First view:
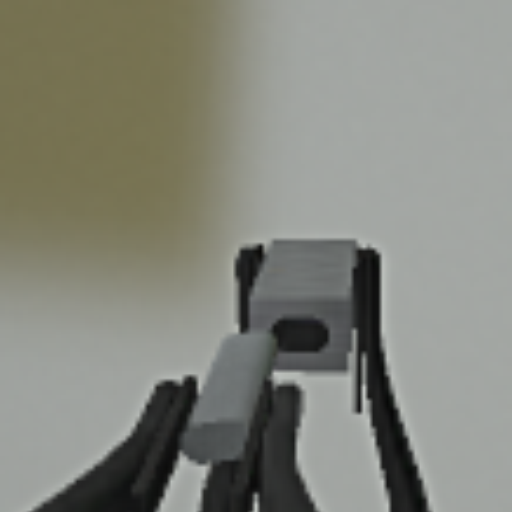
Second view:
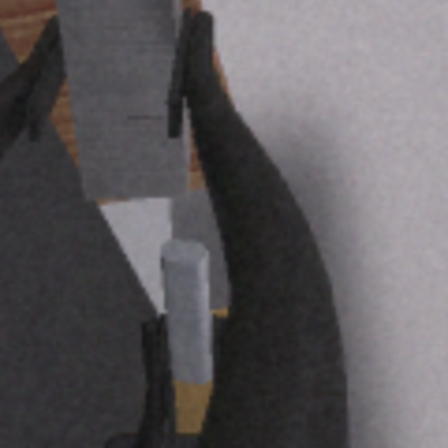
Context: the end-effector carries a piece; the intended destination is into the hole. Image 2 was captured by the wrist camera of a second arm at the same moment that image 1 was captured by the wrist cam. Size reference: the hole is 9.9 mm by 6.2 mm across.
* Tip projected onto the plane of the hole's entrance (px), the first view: (266, 296)
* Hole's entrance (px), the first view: (299, 335)
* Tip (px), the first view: (248, 348)
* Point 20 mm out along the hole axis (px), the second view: (147, 251)
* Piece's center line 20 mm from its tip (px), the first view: (231, 397)
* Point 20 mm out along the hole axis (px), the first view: (290, 375)
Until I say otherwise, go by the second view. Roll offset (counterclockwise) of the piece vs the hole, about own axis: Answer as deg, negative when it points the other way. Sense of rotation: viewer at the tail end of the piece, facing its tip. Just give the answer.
10
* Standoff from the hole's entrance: 27.8 mm
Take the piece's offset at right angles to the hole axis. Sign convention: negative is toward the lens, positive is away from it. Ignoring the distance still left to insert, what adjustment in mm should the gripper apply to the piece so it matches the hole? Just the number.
-5.9
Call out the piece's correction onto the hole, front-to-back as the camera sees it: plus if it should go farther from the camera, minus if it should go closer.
-5.9 mm
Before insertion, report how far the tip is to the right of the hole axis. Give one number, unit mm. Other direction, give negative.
6.3
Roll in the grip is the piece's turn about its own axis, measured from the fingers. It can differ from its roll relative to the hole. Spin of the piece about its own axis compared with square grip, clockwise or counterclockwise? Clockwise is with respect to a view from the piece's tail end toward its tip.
Counterclockwise
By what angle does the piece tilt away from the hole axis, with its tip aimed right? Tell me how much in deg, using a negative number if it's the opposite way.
0
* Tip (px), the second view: (183, 251)
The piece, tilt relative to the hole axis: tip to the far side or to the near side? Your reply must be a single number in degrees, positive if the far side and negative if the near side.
0
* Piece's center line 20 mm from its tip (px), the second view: (188, 322)
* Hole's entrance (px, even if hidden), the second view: (139, 169)
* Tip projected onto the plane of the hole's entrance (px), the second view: (174, 139)
